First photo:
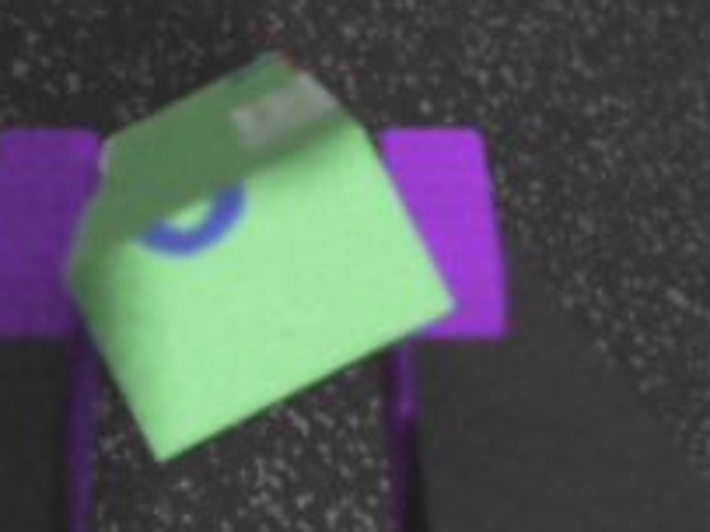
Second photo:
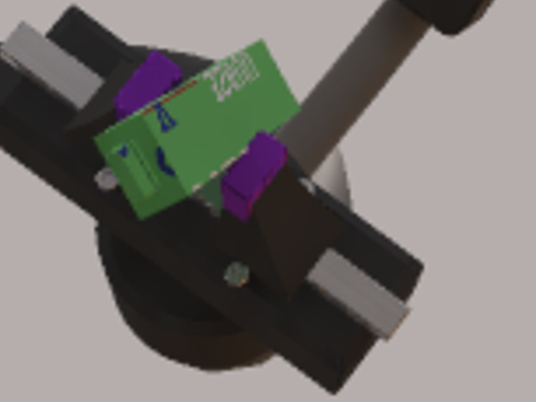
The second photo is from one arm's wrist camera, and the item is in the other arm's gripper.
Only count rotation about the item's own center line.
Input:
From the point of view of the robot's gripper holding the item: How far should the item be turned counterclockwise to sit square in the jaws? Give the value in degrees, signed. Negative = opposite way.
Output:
-27
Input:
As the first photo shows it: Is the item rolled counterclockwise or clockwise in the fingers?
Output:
counterclockwise
